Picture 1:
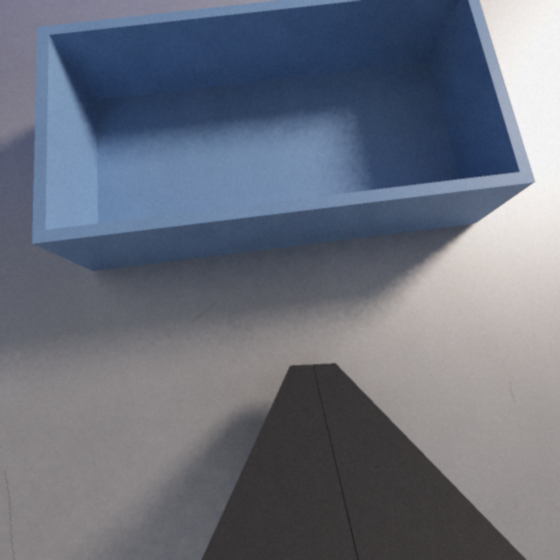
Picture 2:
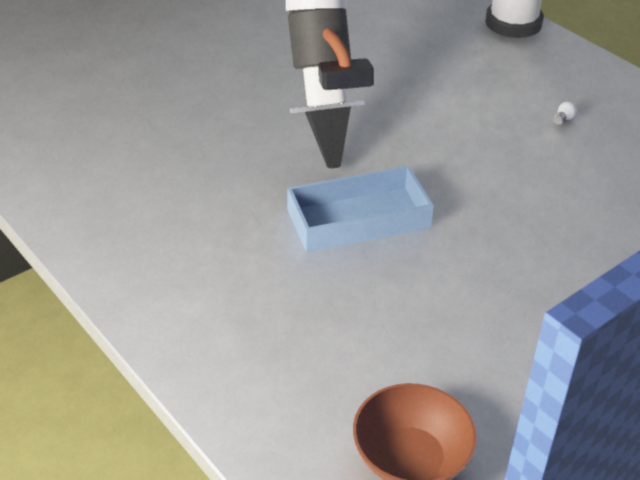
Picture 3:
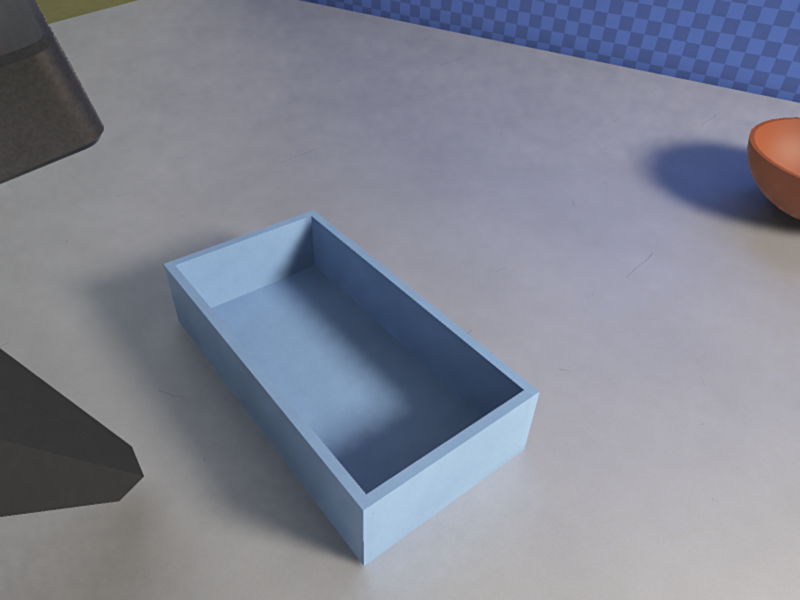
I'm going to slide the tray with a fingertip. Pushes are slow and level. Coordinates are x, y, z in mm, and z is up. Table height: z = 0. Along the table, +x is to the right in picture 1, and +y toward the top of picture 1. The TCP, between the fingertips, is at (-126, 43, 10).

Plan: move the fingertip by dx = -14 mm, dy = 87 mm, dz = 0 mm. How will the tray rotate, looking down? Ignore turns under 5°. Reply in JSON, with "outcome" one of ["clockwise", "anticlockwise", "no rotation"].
{"outcome": "no rotation"}

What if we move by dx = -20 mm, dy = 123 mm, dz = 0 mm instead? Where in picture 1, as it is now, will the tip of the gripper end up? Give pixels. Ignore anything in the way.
(260, 76)
